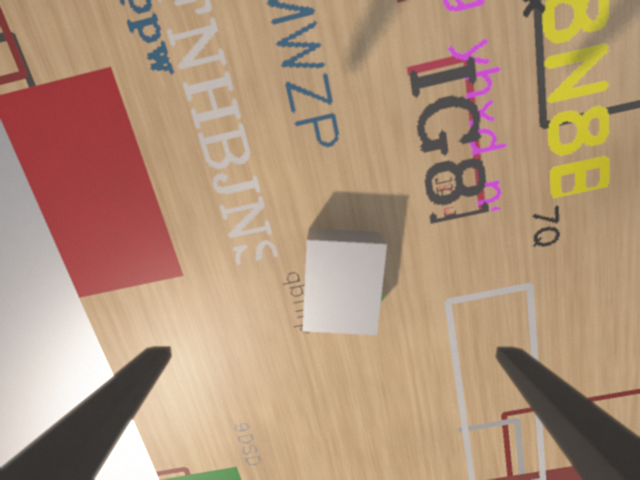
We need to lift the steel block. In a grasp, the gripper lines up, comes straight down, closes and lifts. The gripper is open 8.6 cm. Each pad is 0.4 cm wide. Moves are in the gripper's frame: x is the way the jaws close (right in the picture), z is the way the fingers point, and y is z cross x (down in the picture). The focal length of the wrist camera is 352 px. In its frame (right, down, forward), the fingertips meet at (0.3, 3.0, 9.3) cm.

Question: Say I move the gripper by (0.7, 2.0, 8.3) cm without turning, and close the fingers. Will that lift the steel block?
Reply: Yes
